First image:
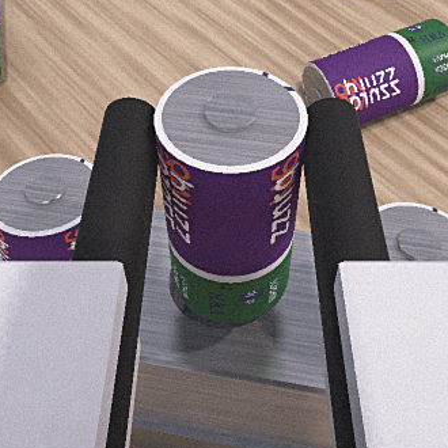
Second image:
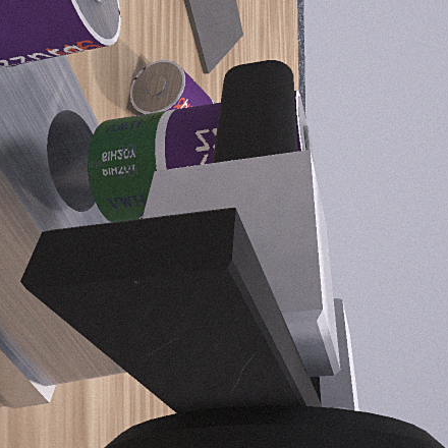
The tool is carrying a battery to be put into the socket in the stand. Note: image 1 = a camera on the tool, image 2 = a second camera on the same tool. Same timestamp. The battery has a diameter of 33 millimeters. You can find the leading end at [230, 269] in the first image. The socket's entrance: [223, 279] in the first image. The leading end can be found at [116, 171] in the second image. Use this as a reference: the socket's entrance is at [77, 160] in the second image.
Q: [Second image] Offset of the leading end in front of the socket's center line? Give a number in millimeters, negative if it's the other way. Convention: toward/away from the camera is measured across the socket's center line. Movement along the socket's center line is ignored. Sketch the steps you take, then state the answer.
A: The second image: leading end at [116, 171], socket at [77, 160]
The first image: leading end at [230, 269], socket at [223, 279]
Let g be the gap along the axis, d the offset away from the second image's camera, and s the offset downward in the second image
s ≈ 5.9 mm
In the second image it looks 10.4 mm out along the axis: 0.89 g + 0.45 d - 0.01 s = 10.4
In the first image it looks 2.0 mm across the axis (right is positive): 0.68 d + 0.74 s = 2.0
Solving: g = 13.5 mm, d = -3.5 mm
So: 3.5
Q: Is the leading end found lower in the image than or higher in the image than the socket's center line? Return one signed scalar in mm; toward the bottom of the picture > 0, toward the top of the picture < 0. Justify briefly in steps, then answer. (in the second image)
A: Leading end at [116, 171], socket at [77, 160]
Gap along the axis ≈ 13.5 mm
Pushed straight in, it lands at [75, 179]
Its miss has a component of 18.2 px toward the bottom of the picture
Scale that way ≈ 3.11 px/mm
Offset = 18.2 / 3.11 = 5.9 mm
So: 5.9
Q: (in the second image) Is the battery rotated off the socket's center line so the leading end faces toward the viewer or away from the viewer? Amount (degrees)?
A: 5° away
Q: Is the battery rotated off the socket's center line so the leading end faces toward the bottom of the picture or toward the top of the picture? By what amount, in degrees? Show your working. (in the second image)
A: Leading end at [116, 171]
50 mm back along its center line: [270, 149]
If it were straight, that would be at [270, 141]
The difference has a component of 7.6 px toward the bottom of the picture
At about 3.27 px/mm, that's 7.6 / 3.27 = 2.3 mm
Its tail end leans asin(2.3 / 50) = 3° that way, so its leading end points toward the top of the picture
So: 3° up
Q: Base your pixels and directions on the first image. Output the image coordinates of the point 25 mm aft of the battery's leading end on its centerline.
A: [230, 215]
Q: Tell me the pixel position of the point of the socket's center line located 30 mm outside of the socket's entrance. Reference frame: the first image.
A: [225, 212]
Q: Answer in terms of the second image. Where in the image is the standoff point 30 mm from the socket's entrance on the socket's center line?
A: [166, 143]
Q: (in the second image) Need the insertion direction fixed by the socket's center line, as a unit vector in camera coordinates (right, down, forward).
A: [-0.98, 0.19, 0.05]
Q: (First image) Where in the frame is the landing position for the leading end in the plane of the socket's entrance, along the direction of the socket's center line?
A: [229, 297]
